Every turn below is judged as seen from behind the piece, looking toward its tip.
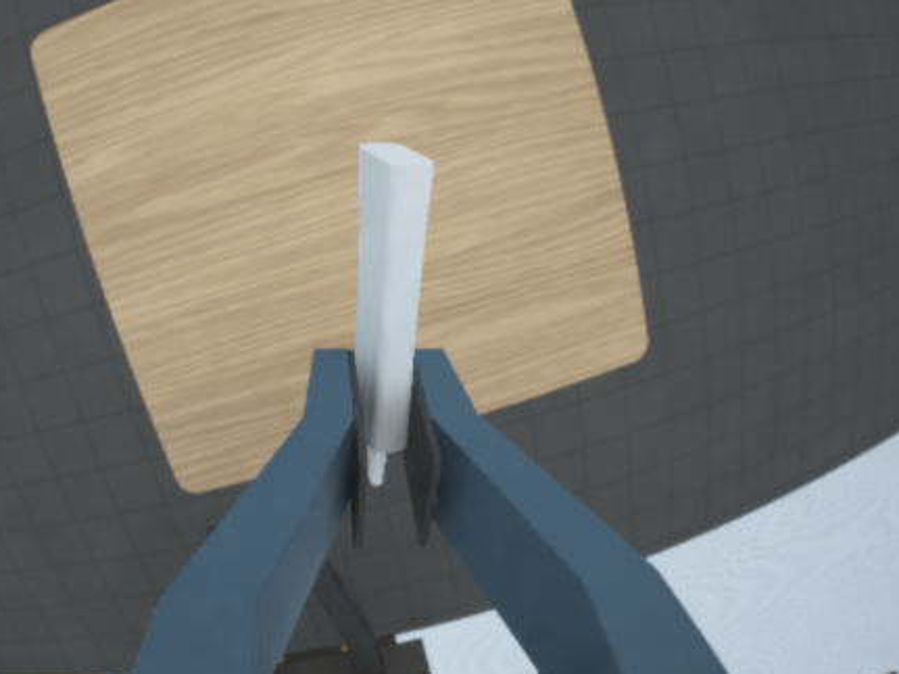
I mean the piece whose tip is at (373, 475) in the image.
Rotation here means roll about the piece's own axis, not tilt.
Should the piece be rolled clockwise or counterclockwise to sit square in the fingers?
Clockwise

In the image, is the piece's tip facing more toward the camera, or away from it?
Away
